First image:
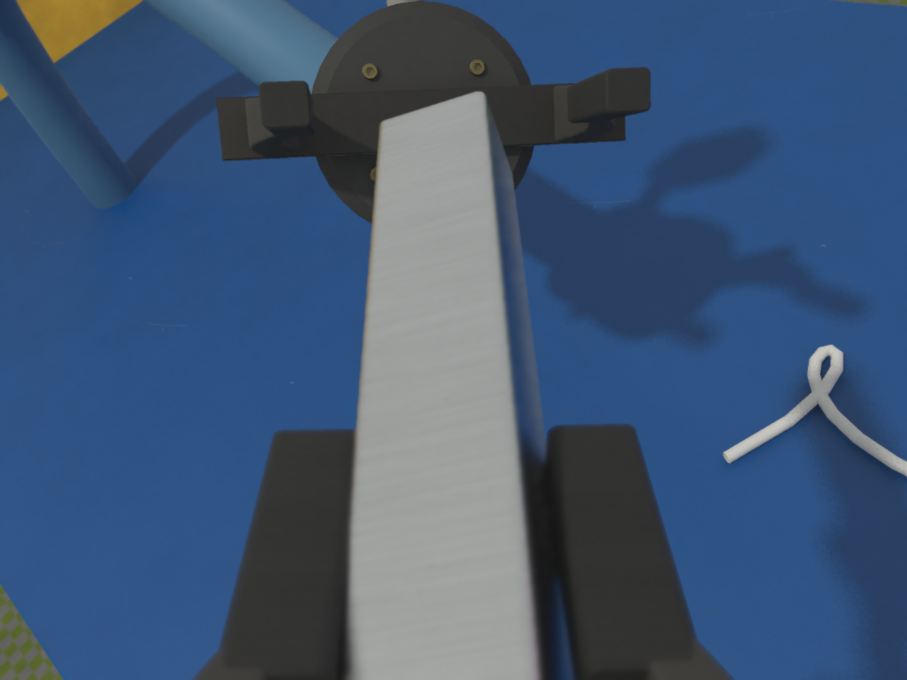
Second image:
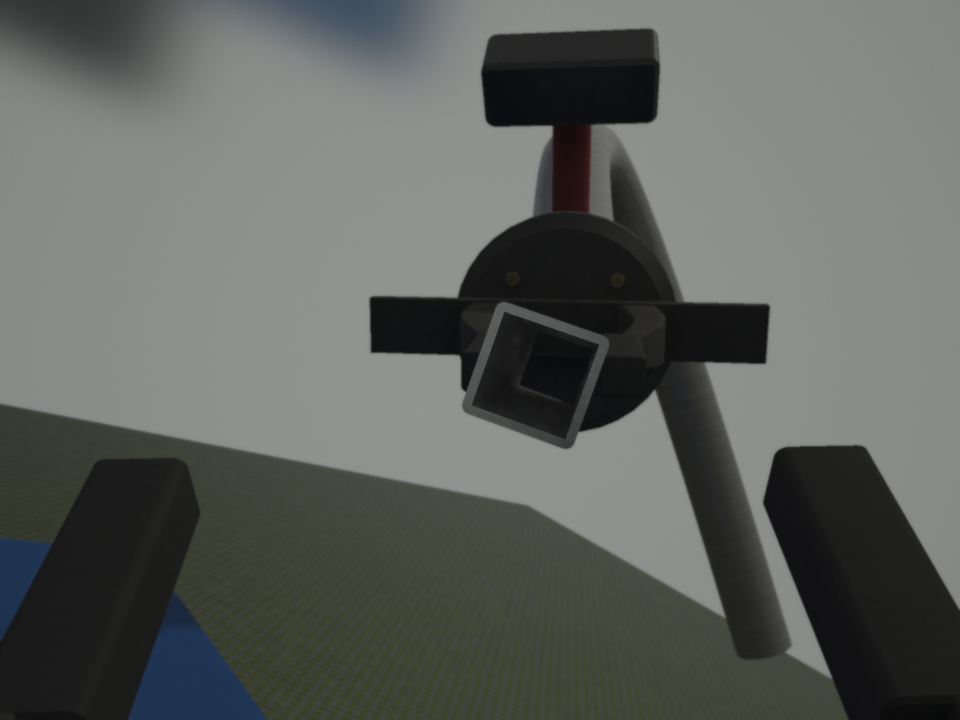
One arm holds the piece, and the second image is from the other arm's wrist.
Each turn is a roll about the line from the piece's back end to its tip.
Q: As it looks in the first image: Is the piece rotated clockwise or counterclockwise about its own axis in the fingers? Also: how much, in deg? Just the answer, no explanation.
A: counterclockwise, 18°
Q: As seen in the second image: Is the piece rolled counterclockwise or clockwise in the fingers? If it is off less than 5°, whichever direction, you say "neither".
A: clockwise
